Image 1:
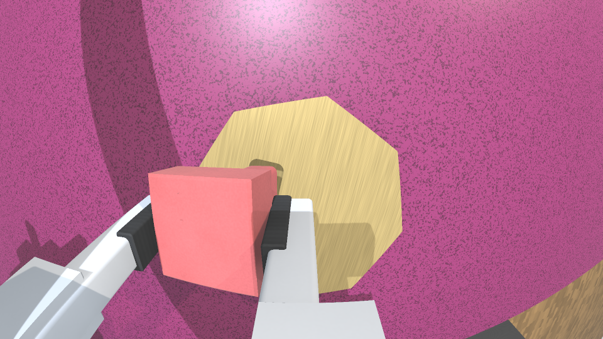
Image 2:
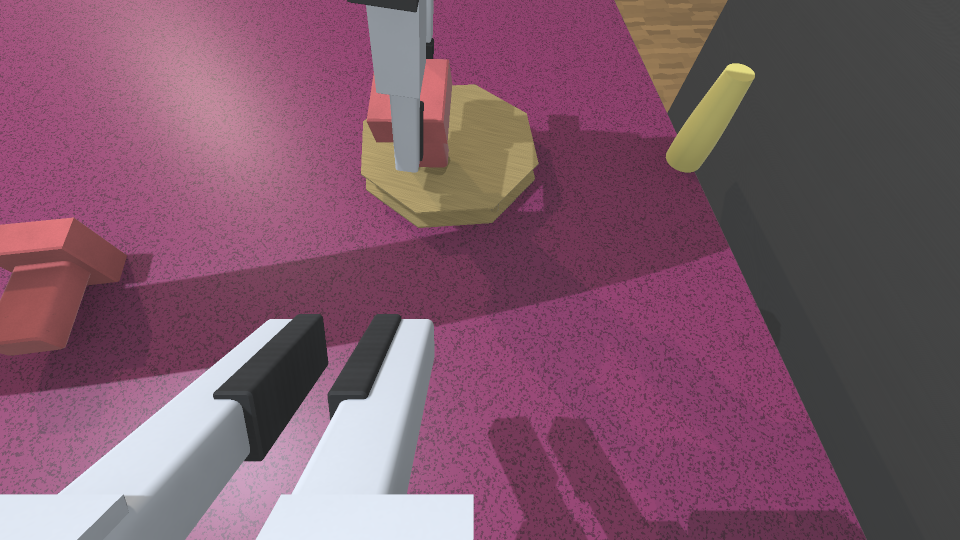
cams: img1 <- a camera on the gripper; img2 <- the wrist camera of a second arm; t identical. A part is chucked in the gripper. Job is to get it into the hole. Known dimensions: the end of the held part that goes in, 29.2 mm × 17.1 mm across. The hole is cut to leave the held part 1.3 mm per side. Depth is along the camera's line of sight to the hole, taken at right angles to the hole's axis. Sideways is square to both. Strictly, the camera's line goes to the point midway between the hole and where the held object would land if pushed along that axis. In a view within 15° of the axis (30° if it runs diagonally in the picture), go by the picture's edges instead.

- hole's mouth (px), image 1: (262, 188)
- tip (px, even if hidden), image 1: (262, 191)
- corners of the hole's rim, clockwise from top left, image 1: (250, 157), (285, 165), (273, 217), (240, 209)
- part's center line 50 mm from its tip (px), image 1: (220, 221)
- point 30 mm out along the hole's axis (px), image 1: (254, 206)
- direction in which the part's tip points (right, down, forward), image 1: [0.19, -0.14, 0.97]
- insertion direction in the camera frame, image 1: [-0.02, -0.20, 0.98]
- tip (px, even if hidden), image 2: (427, 157)
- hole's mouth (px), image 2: (426, 161)
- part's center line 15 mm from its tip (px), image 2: (424, 144)
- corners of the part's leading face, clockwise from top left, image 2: (409, 147), (447, 148), (446, 167), (407, 166)
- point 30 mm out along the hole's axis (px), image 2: (422, 127)
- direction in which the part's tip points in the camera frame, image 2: [0.04, 0.29, 0.96]
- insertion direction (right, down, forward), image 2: [-0.03, 0.48, 0.88]
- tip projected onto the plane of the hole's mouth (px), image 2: (427, 160)
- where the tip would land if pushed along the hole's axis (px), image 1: (263, 190)

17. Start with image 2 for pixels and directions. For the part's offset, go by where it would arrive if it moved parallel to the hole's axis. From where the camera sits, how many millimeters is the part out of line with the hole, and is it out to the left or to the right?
1.2 mm, to the right

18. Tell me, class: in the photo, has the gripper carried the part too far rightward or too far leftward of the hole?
It has carried it too far rightward.

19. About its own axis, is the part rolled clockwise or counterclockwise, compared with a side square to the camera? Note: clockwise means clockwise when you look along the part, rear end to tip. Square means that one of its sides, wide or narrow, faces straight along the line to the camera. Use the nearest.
clockwise

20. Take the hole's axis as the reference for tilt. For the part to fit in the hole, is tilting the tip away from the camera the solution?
No

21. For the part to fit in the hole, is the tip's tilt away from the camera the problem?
Yes

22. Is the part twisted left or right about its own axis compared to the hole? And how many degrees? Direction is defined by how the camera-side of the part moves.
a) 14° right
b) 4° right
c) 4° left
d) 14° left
a

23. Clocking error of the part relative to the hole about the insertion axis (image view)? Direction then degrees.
CCW 14 deg

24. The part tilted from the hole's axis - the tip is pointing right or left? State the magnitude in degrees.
right, 6°

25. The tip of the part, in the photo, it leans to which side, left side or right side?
right

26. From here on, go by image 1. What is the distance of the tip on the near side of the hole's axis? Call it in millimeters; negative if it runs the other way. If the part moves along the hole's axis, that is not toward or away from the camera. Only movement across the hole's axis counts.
-0.6

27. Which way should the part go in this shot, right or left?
It should go left.

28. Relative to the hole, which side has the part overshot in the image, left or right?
Right

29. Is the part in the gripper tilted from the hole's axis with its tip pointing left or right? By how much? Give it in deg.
right, 13°

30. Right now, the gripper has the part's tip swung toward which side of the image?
Right
